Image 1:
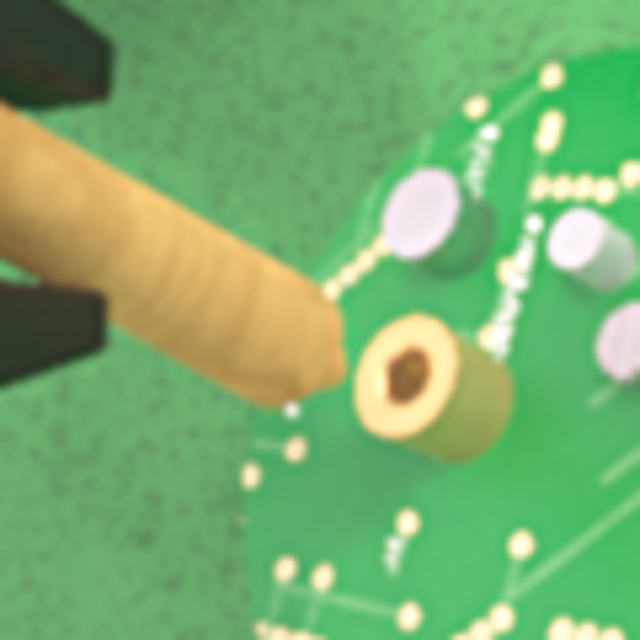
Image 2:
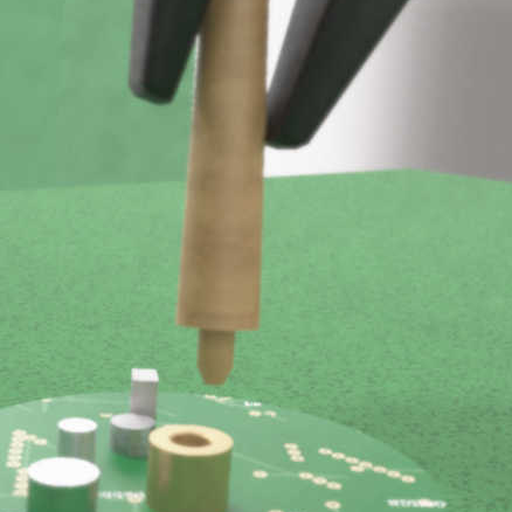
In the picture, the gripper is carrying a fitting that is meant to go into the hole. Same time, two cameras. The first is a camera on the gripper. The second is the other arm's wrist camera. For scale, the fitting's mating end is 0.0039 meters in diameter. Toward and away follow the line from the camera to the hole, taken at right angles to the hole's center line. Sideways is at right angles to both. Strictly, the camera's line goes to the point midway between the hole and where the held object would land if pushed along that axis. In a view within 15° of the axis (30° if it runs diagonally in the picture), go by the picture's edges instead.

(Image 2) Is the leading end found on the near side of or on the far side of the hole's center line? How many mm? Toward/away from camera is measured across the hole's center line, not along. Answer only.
near side, 0.4 mm
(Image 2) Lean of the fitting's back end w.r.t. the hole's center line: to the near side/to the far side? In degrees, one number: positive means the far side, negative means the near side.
8
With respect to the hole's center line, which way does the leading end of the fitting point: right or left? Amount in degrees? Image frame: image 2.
right, 1°
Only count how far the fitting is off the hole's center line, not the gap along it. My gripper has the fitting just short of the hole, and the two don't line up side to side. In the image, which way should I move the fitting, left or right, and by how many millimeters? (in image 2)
Left, 2.0 mm
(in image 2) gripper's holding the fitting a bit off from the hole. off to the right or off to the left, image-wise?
to the right
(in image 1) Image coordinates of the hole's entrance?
(405, 376)
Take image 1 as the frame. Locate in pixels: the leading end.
(334, 372)
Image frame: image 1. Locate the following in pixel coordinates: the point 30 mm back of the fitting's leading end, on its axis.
(57, 215)
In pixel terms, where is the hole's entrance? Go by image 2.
(191, 439)
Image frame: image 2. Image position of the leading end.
(213, 384)
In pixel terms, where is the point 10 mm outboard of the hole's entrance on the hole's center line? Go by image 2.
(197, 350)
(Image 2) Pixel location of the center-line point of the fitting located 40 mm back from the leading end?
(235, 8)
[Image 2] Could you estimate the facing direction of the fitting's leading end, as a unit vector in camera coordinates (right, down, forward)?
[-0.06, 1.00, 0.02]
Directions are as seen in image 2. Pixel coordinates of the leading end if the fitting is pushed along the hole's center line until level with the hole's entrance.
(209, 442)
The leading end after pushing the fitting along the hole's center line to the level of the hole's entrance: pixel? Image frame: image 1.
(391, 400)
